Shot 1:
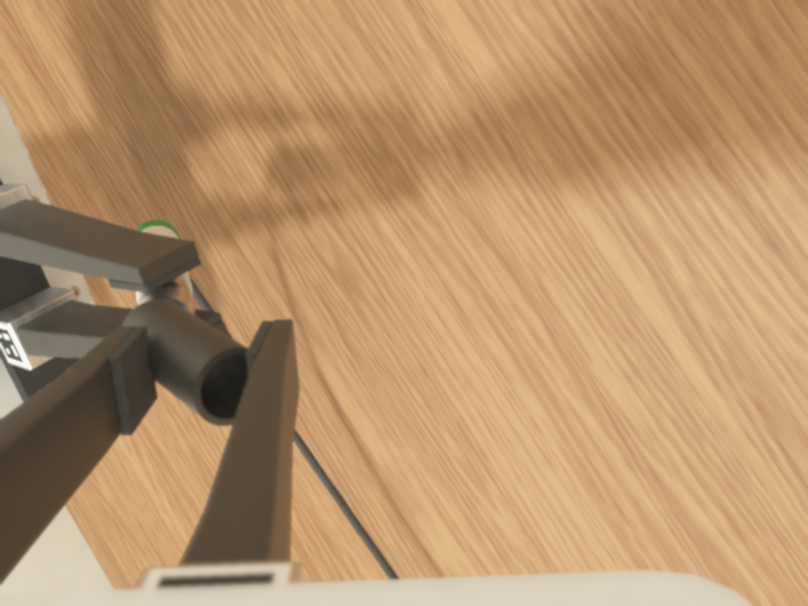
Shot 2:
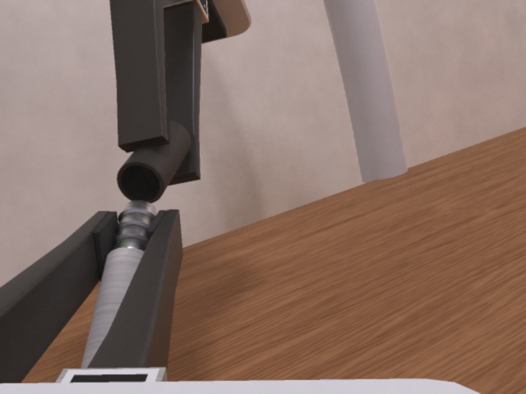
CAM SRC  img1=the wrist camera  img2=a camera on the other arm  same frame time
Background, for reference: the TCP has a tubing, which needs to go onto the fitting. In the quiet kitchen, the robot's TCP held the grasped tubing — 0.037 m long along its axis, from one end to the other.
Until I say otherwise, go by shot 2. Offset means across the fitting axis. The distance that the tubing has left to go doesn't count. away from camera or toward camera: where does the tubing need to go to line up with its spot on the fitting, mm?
away from camera, 3.1 mm
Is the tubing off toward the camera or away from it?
toward
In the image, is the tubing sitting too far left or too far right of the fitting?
Left
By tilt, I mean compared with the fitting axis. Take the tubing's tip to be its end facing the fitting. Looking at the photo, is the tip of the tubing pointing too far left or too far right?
It's pointing too far left.
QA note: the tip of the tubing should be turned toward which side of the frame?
Right
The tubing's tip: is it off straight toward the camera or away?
Toward, by 17.5°.
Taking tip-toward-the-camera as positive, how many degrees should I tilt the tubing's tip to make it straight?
-17.5 degrees
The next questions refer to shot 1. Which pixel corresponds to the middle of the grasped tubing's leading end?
(154, 333)
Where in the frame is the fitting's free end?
(168, 318)
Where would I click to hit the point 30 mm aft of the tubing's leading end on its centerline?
(215, 375)
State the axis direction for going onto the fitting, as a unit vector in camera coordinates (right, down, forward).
[-0.31, -0.31, 0.90]
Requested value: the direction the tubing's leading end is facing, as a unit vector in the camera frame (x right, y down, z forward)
[-0.63, -0.26, 0.73]
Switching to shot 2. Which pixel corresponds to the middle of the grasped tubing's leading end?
(140, 183)
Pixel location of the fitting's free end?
(140, 210)
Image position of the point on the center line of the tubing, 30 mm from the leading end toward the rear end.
(165, 147)
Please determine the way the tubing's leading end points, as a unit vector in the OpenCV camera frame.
[-0.12, 0.48, -0.87]
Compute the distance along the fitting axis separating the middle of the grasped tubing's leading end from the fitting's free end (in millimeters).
8.5 mm
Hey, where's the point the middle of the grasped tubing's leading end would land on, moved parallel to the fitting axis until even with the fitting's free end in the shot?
(136, 203)
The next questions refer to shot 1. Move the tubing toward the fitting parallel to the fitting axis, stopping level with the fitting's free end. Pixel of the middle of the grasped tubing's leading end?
(152, 320)
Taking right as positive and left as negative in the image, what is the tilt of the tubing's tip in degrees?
-21.2°
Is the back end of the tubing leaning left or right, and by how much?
Right, 21.2°
